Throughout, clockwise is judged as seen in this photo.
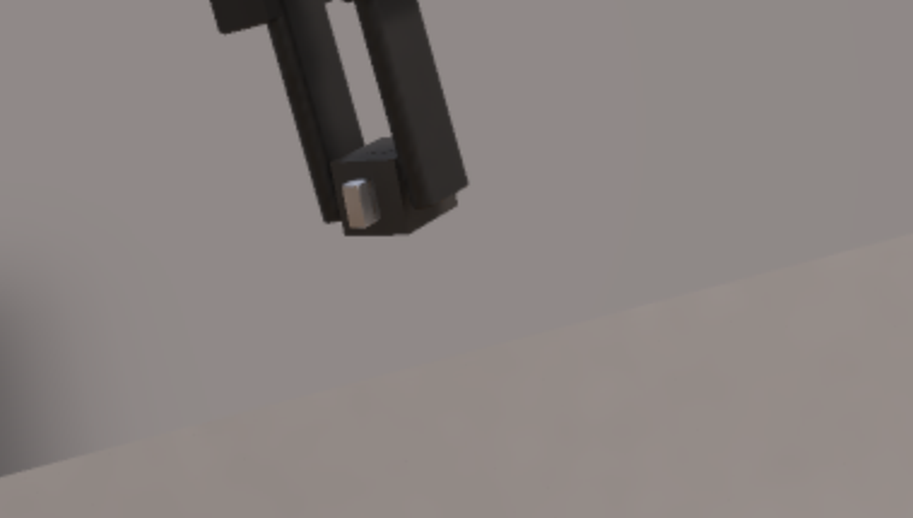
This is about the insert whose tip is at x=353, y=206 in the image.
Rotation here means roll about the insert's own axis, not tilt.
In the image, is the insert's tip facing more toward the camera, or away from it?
toward
